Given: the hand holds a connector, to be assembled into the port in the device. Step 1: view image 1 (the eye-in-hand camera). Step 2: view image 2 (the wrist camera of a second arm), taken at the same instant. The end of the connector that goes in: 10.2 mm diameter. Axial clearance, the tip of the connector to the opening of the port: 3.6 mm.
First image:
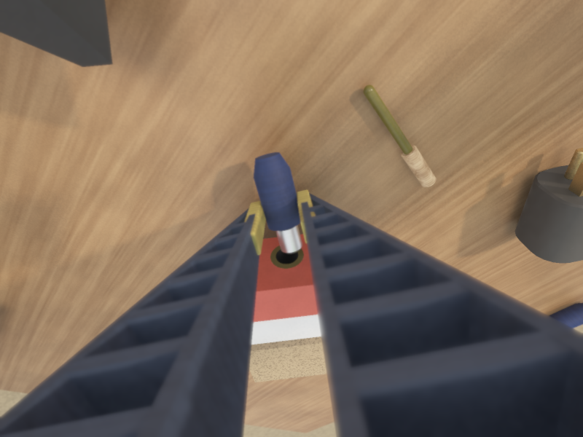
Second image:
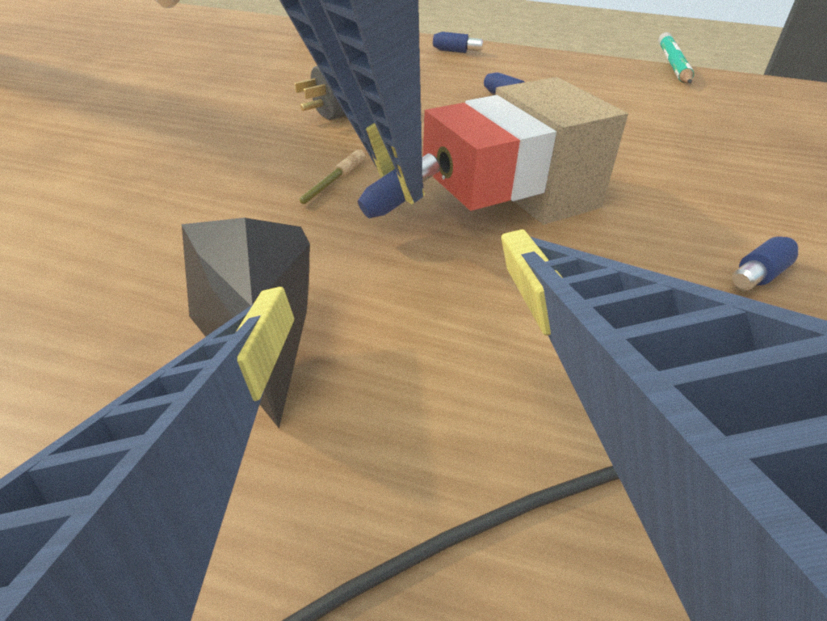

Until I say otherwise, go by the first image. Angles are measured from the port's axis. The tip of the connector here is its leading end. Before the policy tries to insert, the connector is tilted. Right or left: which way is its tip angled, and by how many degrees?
Right, 7 degrees
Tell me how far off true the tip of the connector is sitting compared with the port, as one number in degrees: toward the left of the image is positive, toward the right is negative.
-7°
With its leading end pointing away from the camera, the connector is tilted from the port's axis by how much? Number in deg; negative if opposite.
-18
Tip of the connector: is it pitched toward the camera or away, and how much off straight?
Toward, 18°
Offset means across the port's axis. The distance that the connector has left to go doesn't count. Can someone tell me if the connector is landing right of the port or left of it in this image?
It's landing right of it.
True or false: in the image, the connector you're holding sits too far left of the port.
False
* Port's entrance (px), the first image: (287, 255)
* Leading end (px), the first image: (292, 249)
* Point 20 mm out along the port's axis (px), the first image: (282, 223)
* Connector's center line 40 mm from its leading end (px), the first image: (270, 165)
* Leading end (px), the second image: (435, 161)
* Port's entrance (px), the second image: (444, 162)
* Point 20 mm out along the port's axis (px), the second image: (409, 170)
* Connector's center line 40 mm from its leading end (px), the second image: (371, 204)
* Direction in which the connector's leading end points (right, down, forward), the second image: [0.78, -0.58, 0.23]
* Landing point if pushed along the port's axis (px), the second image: (441, 159)
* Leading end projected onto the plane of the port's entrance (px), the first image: (293, 254)
